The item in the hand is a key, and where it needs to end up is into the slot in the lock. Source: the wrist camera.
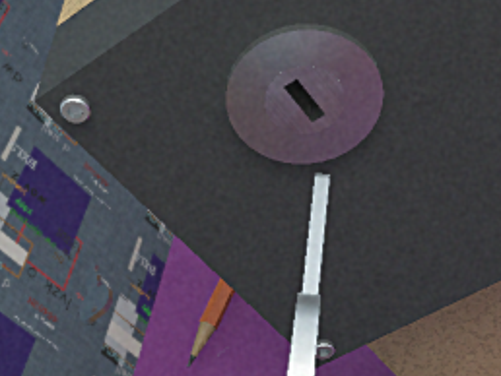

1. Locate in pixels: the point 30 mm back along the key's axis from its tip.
x=306, y=335
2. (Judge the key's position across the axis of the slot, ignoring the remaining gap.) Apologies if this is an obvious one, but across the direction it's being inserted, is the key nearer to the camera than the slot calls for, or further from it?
further
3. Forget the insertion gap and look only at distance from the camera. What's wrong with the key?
Too far from the camera.
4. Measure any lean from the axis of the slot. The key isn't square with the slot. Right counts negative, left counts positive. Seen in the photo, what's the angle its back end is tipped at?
10°
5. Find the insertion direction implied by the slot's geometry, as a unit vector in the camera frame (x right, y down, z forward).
[-0.04, -0.66, 0.75]
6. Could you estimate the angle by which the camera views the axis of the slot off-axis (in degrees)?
33°
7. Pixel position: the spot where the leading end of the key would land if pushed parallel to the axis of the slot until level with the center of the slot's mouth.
x=314, y=114
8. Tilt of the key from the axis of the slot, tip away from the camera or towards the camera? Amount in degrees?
towards, 15°
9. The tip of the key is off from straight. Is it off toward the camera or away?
toward
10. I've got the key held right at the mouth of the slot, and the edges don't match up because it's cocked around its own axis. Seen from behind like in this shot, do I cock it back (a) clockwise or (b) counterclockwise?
b
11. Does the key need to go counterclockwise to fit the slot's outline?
Yes
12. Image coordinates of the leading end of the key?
x=322, y=178
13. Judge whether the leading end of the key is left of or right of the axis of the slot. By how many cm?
right, 0.16 cm
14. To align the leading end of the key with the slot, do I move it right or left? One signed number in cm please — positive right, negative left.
-0.16
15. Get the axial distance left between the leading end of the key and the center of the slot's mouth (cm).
1.96 cm
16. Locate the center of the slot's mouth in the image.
x=304, y=100
